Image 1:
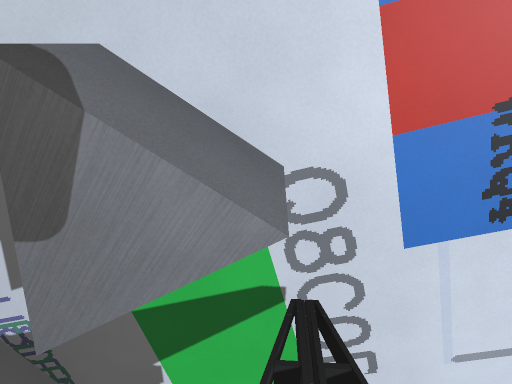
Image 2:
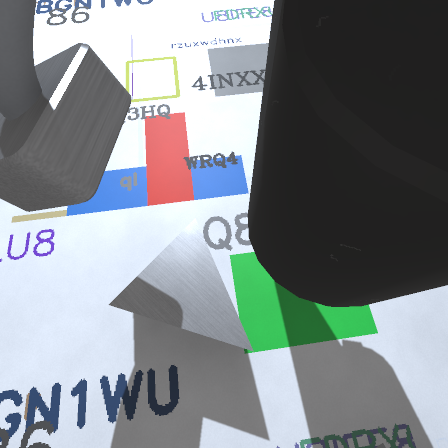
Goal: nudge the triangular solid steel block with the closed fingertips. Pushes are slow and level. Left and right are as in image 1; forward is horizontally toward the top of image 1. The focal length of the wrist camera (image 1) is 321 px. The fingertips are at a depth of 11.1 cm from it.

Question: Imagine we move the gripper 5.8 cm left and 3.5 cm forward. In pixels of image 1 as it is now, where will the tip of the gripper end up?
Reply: [122, 213]

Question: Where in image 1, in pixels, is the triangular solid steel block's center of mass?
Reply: [138, 194]

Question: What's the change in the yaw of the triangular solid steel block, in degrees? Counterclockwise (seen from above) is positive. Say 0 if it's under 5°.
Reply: -32
